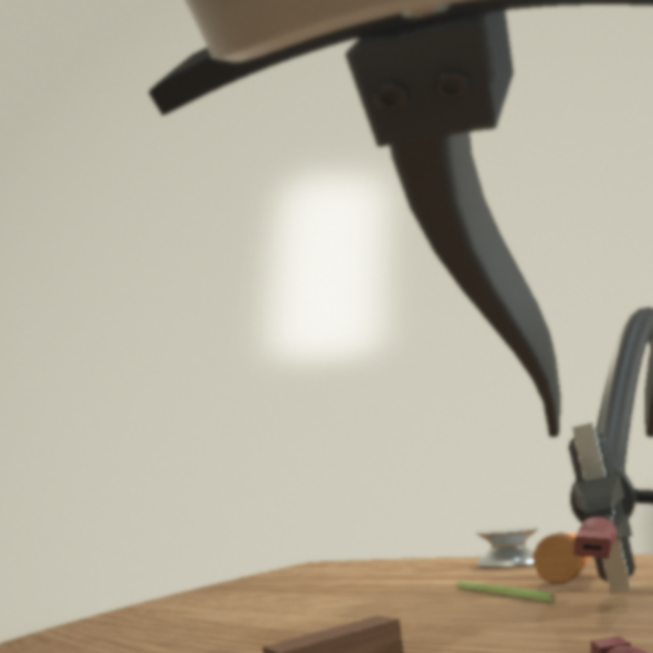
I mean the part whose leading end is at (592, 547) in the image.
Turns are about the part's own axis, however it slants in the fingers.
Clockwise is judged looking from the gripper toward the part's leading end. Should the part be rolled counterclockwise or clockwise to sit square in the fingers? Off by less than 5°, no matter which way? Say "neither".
clockwise
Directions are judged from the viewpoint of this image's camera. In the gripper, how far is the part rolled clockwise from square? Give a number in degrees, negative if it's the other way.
17
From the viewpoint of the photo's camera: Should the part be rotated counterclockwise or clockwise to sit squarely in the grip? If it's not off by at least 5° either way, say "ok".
counterclockwise
